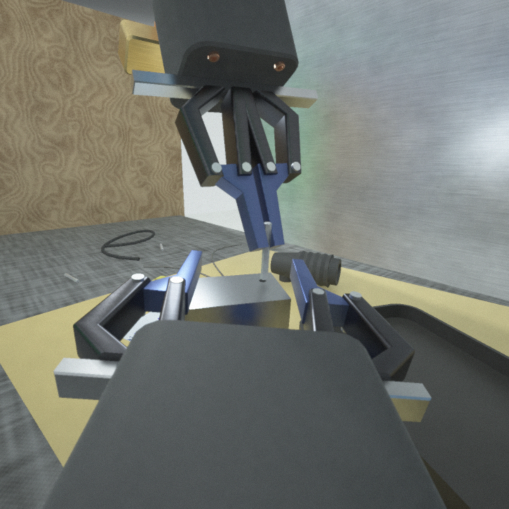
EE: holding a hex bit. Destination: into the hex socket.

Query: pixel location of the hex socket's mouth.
x=262, y=280
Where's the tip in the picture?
x=264, y=278
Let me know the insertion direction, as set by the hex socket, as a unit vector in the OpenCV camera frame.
[-0.03, 0.93, 0.36]
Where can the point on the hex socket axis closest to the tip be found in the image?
x=262, y=277
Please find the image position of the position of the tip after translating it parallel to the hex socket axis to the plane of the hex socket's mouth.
x=263, y=282
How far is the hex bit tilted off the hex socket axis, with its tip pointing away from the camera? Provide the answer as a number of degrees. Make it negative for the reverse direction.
3
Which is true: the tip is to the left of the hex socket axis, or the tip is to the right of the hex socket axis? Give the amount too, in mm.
1 mm right
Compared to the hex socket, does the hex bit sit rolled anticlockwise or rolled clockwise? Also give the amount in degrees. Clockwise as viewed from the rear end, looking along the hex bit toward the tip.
Hard to tell from this view: somewhere between 3 degrees clockwise and 61 degrees anticlockwise. I'd look again from closer, or from another side.
